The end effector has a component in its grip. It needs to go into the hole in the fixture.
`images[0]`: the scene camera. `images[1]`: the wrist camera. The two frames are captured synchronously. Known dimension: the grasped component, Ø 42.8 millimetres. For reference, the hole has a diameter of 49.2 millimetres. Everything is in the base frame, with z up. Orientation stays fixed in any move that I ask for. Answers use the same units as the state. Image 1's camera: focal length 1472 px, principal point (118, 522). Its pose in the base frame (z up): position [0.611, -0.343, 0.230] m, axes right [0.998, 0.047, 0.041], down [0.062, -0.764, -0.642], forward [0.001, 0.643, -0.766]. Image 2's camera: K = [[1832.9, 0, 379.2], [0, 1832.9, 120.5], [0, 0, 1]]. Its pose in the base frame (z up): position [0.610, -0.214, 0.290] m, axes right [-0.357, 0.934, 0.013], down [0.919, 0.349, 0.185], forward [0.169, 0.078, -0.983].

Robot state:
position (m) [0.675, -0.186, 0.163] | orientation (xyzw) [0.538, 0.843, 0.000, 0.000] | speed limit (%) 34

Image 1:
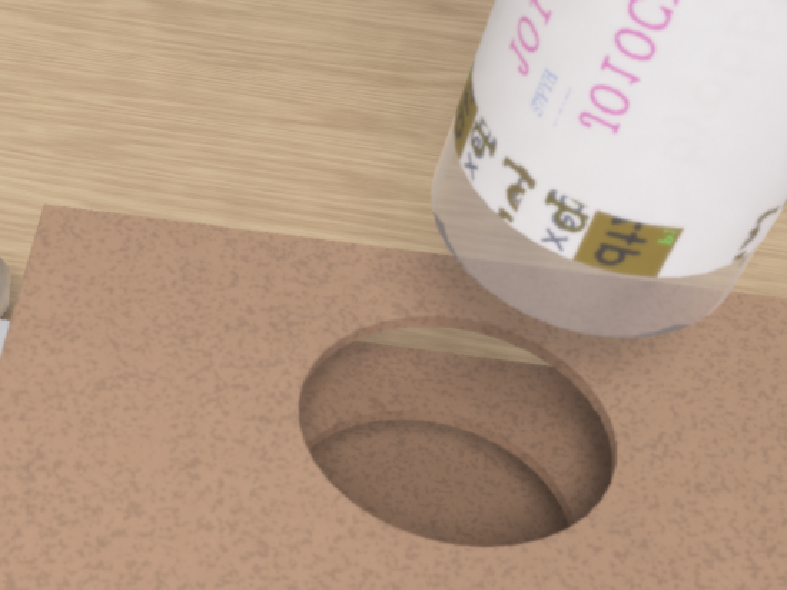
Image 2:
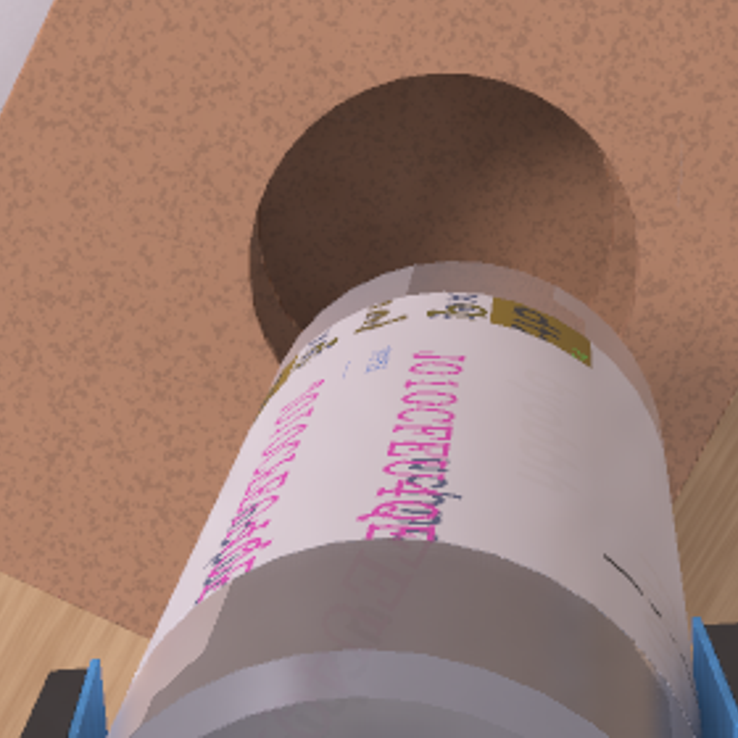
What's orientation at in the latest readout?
[0.538, 0.843, 0.000, 0.000]

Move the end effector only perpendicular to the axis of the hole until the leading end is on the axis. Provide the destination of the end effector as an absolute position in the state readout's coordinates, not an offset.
[0.665, -0.190, 0.163]
